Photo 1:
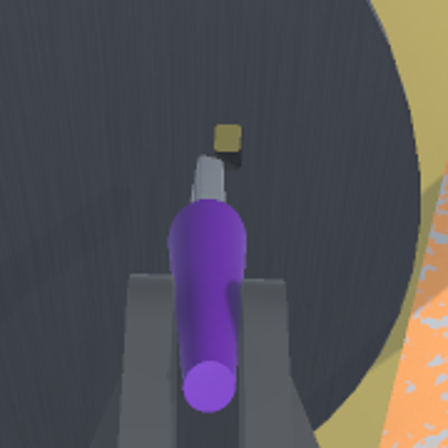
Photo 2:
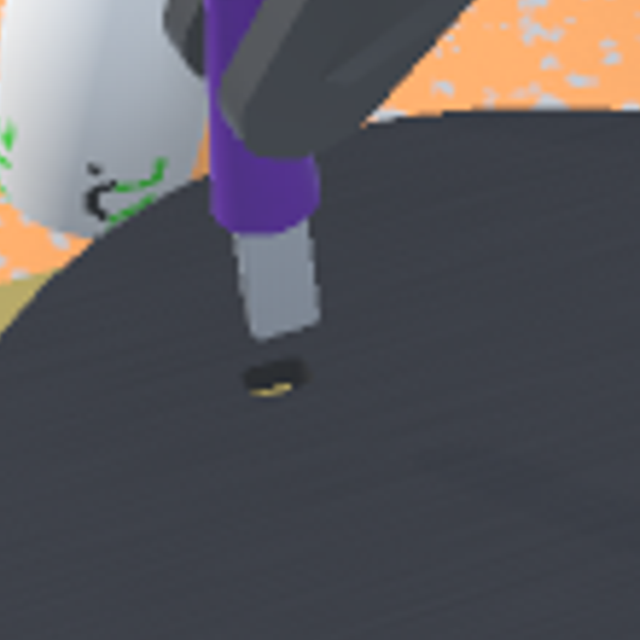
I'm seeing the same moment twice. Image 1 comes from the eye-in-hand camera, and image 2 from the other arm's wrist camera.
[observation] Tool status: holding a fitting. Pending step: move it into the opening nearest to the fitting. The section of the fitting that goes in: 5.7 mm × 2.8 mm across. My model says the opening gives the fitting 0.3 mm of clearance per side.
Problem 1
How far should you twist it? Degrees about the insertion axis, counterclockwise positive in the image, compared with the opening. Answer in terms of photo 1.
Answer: +10
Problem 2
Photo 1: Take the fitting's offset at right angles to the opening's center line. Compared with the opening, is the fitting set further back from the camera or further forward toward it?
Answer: Further forward
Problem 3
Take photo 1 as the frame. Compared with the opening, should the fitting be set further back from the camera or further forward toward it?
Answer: Further back
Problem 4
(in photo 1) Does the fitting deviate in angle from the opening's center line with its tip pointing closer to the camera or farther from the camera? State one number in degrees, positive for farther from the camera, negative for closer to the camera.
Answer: 16
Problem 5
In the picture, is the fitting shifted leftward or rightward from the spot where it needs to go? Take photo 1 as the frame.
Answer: It's shifted leftward.
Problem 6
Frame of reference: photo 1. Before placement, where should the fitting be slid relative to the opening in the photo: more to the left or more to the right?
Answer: It should be slid more to the right.
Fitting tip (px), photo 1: [206, 181]
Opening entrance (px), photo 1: [228, 147]
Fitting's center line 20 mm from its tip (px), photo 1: [207, 256]
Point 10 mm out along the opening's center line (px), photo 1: [232, 199]
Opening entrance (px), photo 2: [277, 376]
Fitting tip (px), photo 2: [283, 319]
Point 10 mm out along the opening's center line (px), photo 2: [296, 296]
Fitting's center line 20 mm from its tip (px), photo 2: [262, 172]
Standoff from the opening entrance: 11 mm
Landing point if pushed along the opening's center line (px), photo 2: [262, 409]
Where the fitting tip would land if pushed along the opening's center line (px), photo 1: [204, 122]
